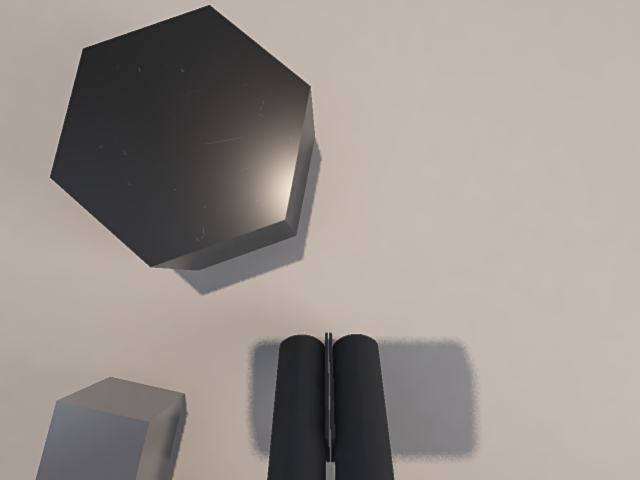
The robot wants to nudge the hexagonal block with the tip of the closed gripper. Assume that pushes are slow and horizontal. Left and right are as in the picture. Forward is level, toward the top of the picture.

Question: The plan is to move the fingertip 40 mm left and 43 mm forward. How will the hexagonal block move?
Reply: It slides, and turns clockwise by about 20° (seen from above).
